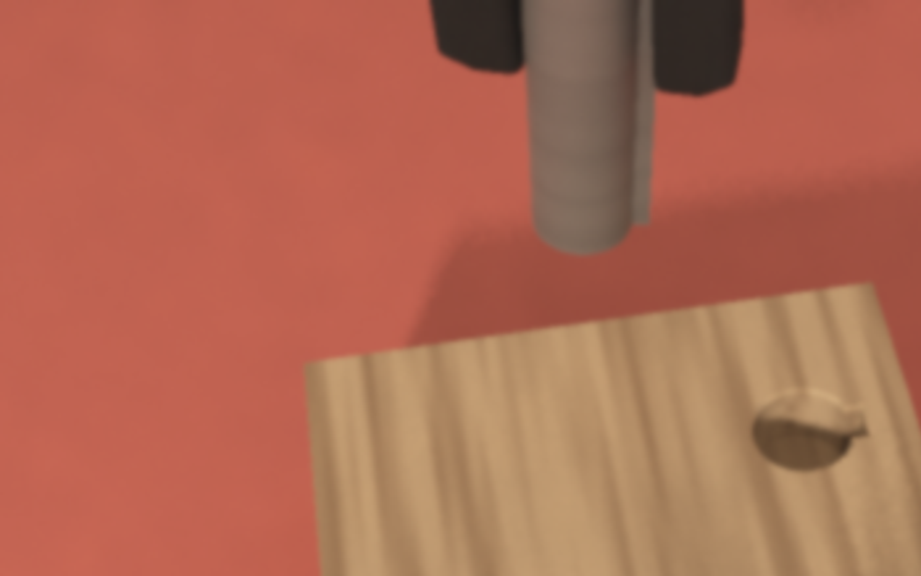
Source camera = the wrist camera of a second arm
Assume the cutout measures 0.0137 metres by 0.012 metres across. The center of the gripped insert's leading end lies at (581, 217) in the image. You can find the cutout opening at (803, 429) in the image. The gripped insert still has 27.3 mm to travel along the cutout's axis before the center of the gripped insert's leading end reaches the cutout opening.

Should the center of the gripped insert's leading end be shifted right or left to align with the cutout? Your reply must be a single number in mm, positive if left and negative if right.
-24.4

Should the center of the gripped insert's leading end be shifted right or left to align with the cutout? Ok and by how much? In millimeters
right, 24.4 mm

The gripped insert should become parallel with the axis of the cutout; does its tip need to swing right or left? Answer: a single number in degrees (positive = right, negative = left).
4.4

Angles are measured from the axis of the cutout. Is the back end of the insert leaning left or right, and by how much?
Right, 4.4°

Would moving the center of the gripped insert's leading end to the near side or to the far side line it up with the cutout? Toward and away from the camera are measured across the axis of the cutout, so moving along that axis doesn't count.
near side

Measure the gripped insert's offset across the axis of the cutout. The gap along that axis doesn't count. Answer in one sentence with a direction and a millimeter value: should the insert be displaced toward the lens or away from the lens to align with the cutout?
It should be displaced 5.2 mm toward the lens.

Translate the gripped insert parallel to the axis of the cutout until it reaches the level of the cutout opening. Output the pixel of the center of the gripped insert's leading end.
(599, 398)

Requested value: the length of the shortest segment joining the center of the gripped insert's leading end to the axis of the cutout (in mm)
24.9 mm
